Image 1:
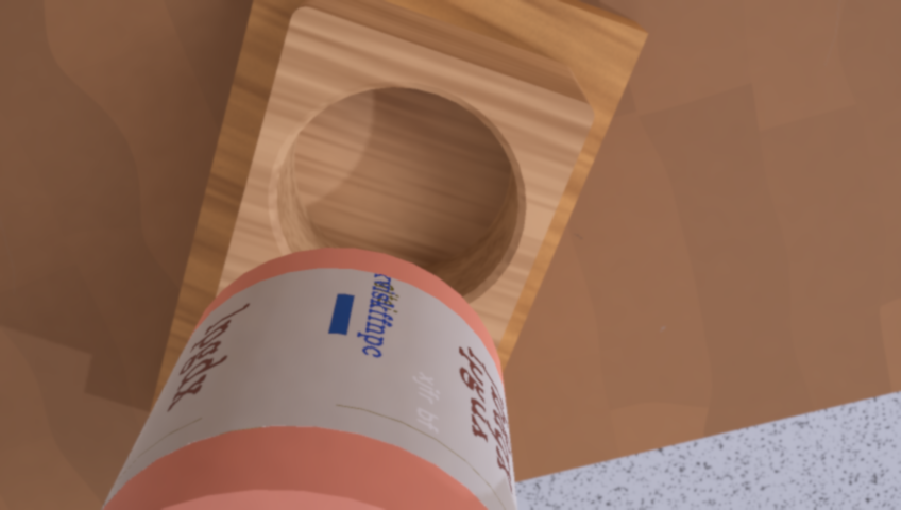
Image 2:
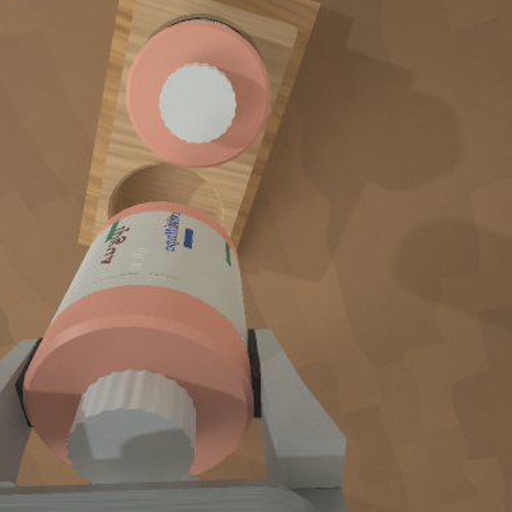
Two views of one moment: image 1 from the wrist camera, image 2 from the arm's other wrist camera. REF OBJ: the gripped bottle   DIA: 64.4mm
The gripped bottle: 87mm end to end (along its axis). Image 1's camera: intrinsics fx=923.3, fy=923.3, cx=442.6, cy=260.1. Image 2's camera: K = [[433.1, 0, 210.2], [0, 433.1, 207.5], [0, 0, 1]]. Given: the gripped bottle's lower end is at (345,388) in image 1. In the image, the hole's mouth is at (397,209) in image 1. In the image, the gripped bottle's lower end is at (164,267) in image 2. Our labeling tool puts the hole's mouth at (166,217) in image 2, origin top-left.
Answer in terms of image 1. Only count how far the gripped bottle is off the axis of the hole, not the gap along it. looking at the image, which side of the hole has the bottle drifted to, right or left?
left
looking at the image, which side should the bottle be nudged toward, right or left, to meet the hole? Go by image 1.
right
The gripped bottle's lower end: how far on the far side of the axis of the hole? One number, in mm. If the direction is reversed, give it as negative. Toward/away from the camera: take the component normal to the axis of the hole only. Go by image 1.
+12
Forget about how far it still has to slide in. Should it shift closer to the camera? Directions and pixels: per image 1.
Yes
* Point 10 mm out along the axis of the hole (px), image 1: (395,222)
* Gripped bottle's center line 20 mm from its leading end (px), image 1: (334,446)
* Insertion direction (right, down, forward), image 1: [0.00, -0.41, 0.91]
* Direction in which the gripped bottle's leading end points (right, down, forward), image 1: [0.00, -0.41, 0.91]
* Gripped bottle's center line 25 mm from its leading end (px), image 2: (158,302)
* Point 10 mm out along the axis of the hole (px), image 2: (164,225)
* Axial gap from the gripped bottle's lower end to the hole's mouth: 73 mm
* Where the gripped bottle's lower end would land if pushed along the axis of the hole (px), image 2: (176,200)
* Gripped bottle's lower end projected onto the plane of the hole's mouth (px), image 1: (371,245)
